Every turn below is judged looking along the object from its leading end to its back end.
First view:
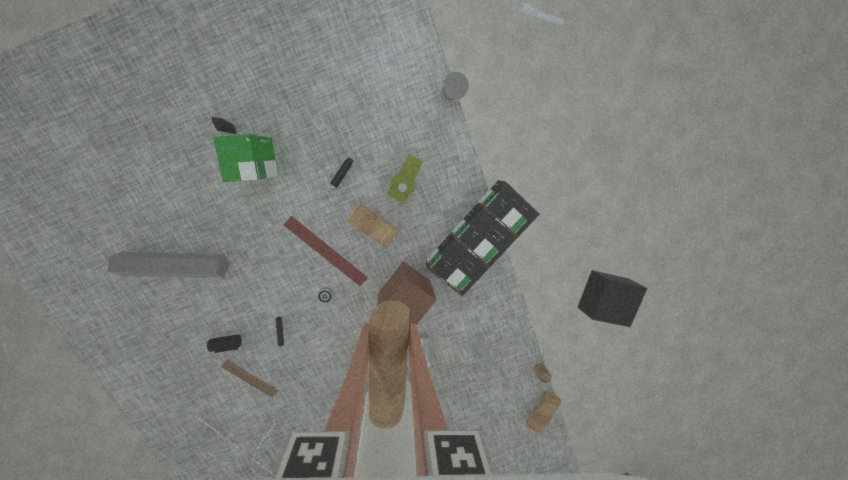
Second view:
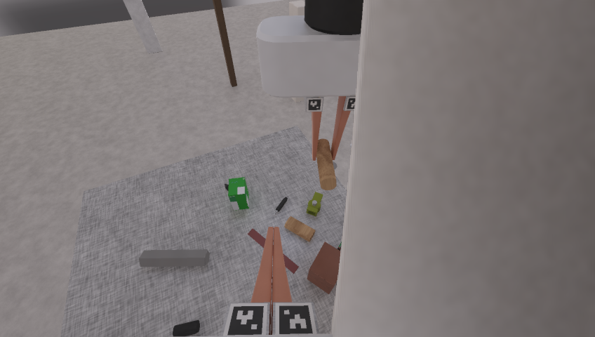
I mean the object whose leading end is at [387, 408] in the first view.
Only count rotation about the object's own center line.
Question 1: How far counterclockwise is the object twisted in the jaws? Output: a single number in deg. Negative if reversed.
11
